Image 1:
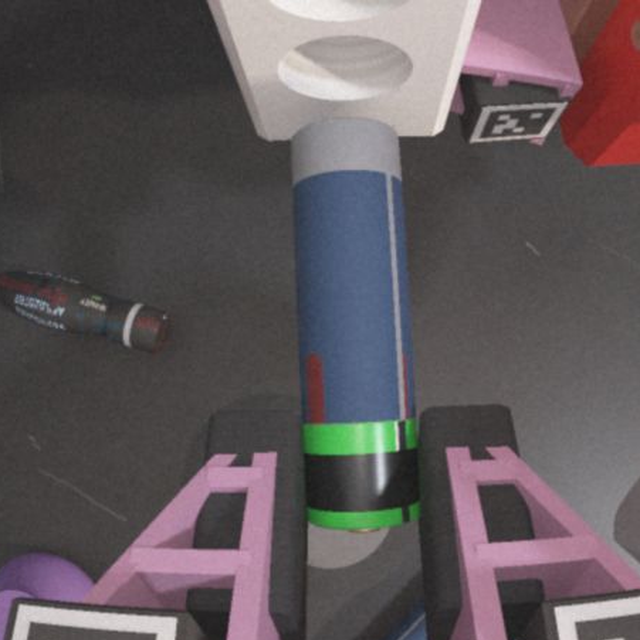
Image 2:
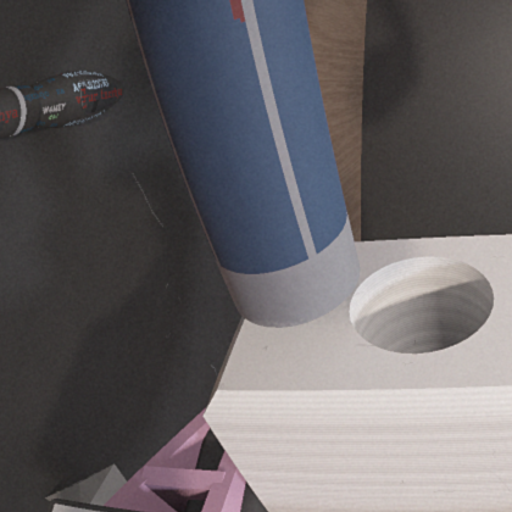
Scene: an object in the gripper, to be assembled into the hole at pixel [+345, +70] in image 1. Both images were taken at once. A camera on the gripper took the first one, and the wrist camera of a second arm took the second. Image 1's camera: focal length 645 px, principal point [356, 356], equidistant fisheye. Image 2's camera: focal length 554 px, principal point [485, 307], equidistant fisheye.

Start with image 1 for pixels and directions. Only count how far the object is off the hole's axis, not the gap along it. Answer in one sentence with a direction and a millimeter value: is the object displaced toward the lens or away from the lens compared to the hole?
It is displaced 13 mm away from the lens.
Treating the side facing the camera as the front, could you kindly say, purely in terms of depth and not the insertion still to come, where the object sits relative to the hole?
Behind it
